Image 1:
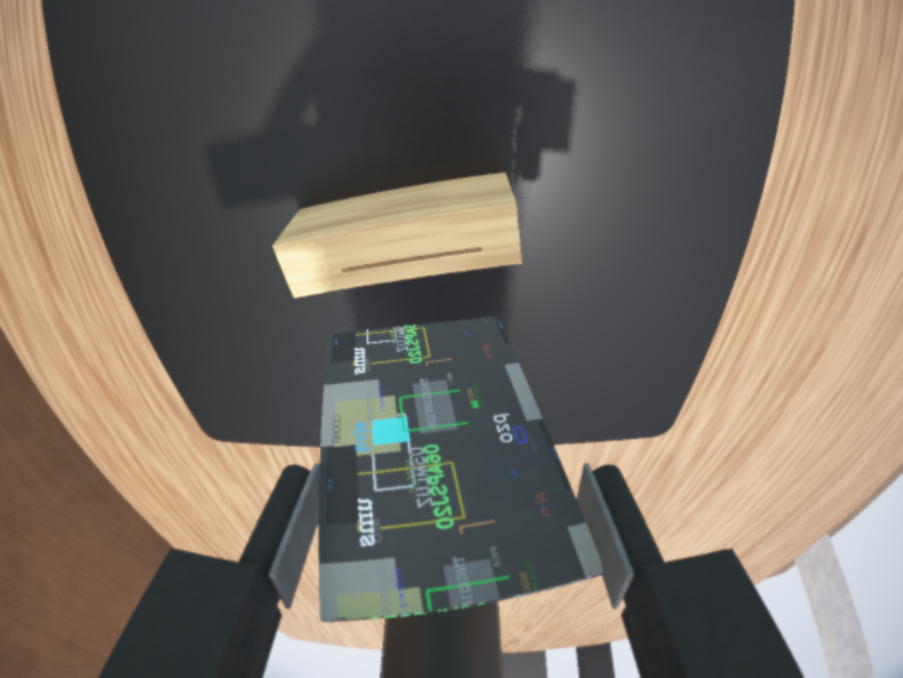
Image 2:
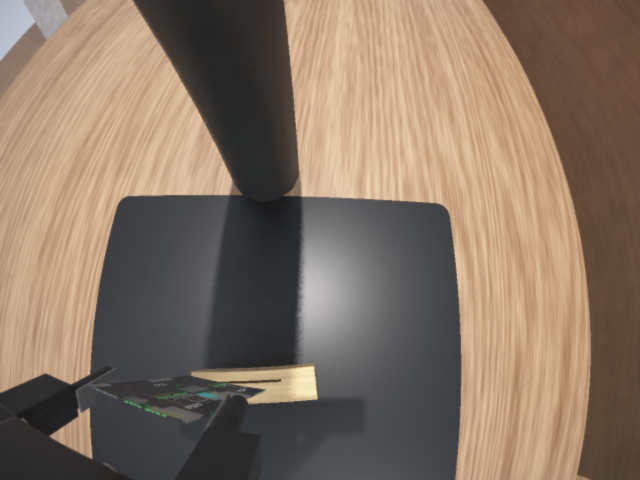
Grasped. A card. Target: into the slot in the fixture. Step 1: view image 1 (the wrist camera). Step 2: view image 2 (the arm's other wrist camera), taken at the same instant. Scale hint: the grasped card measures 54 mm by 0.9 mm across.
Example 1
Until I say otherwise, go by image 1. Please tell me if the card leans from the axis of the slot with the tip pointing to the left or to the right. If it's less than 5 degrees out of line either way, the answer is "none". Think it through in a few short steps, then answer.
Tip at [413, 325]
50 mm back along its center line: [437, 454]
If it were straight, that would be at [399, 460]
The difference has a component of 36.7 px to the right
At about 4.38 px/mm, that's 36.7 / 4.38 = 8.4 mm
Its tail end leans asin(8.4 / 50) = 10° that way, so its tip points to the left
Answer: left
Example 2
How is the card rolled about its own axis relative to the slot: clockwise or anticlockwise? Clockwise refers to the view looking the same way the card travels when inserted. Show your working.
Across its tip, its midline runs from [332, 334] to [493, 317]
Matched to the slot, that would run from [336, 344] to [493, 306]
So it's rolled about 9° clockwise
Answer: clockwise
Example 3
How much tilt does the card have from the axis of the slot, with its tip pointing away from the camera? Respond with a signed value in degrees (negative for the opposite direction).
3
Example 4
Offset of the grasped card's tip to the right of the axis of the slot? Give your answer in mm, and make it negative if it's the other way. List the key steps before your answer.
Tip at [413, 325], slot at [409, 260]
Gap along the axis ≈ 37.1 mm
Pushed straight in, it lands at [421, 266]
Its miss has a component of 12.0 px to the right
Scale that way ≈ 2.62 px/mm
Offset = 12.0 / 2.62 = 4.6 mm
Answer: 4.6
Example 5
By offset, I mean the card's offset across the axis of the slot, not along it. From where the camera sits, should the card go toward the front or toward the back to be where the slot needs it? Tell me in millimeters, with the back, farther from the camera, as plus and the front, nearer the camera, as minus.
-2.0 mm
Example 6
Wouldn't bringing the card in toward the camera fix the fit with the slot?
Yes
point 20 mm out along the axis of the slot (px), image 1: [404, 288]
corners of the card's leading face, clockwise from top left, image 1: [332, 333], [493, 316], [493, 318], [333, 335]
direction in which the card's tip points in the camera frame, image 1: [-0.17, -0.61, 0.78]
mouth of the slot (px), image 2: [244, 382]
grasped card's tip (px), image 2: [225, 383]
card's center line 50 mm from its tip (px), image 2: [180, 393]
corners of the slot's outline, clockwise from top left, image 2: [209, 381], [280, 379], [280, 381], [210, 383]
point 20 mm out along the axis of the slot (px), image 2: [237, 385]
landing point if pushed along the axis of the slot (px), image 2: [239, 377]
